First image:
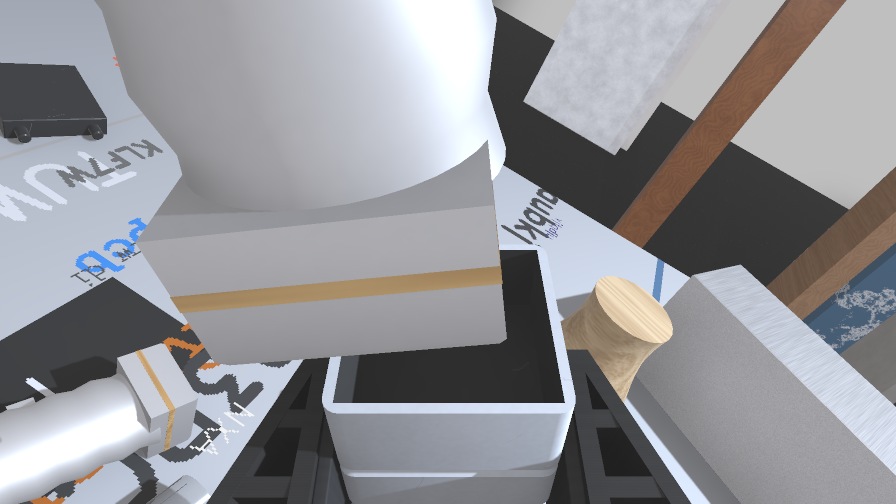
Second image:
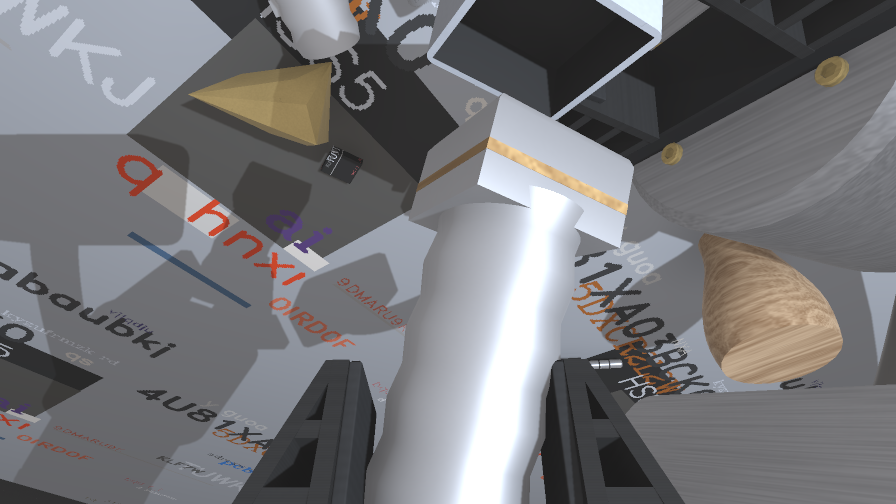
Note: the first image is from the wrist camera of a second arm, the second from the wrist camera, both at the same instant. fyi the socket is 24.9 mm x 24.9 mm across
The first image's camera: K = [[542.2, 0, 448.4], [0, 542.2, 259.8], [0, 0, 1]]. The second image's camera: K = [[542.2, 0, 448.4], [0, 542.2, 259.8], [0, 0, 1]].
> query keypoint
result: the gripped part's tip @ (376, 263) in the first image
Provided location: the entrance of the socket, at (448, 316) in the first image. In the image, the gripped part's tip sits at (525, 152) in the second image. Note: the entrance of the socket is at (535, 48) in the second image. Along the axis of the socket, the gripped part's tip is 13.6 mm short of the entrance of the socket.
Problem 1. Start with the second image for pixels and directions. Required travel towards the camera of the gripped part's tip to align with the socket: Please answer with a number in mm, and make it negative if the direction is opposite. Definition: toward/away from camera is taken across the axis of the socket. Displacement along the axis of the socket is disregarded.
8.8
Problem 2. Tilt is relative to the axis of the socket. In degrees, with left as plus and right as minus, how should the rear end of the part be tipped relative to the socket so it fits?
-5°
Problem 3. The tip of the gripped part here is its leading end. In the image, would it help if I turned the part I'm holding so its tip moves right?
No
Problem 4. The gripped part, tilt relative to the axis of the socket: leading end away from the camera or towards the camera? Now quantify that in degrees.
Towards, 6°
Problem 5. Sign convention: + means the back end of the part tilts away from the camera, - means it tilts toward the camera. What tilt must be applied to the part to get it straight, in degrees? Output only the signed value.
-6
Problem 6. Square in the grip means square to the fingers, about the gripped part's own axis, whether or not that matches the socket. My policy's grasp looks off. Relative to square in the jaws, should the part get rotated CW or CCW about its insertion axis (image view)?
CCW
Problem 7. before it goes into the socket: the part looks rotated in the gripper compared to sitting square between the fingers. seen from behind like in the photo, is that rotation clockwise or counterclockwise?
clockwise
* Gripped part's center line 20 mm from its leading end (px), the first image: (318, 68)
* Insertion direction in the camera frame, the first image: [0.00, 0.74, 0.67]
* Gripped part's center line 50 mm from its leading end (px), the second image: (450, 466)
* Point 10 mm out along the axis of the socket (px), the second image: (528, 99)
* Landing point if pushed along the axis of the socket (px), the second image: (534, 86)
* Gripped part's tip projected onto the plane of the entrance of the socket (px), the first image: (386, 348)
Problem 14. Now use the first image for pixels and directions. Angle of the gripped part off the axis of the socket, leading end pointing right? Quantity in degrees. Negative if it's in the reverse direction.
7
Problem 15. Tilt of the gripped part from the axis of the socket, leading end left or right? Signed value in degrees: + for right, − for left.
7
